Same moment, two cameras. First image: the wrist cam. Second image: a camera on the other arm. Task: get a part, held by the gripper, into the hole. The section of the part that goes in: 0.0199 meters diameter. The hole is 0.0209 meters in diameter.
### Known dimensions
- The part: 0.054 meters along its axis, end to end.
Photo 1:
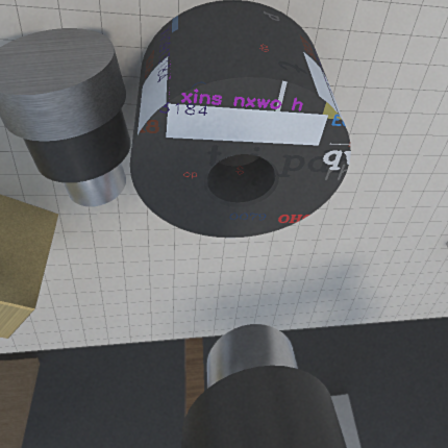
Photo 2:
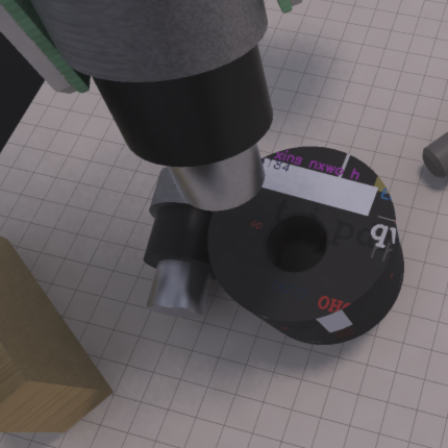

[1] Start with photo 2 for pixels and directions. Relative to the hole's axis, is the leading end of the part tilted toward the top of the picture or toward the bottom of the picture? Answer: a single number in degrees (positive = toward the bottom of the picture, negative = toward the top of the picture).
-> 20
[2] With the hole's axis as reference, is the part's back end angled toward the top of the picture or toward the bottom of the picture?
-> up
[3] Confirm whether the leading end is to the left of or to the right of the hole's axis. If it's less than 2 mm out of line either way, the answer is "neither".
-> left
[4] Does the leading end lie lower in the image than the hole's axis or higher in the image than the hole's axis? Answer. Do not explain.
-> lower
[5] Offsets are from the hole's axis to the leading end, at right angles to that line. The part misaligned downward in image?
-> Yes
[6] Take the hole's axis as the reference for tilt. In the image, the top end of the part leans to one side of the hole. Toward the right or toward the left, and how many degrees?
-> Toward the right, 3°
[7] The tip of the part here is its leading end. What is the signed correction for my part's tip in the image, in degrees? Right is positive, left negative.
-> 3°
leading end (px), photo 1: (250, 356)
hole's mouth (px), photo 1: (242, 181)
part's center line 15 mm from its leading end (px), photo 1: (258, 412)
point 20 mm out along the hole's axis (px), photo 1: (248, 233)
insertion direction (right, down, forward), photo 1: [-0.18, -0.65, 0.74]
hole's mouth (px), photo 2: (295, 242)
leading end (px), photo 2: (223, 182)
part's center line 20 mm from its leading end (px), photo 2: (197, 112)
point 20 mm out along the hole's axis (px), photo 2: (278, 218)
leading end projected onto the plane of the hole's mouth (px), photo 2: (284, 255)
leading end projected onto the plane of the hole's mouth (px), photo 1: (233, 193)
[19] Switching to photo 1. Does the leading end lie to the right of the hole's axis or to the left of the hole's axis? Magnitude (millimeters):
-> 3.0 mm left
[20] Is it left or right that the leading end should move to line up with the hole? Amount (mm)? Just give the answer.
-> 3.0 mm right
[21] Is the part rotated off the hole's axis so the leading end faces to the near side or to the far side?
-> far side
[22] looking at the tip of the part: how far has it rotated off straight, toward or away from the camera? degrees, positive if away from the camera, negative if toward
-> +20°
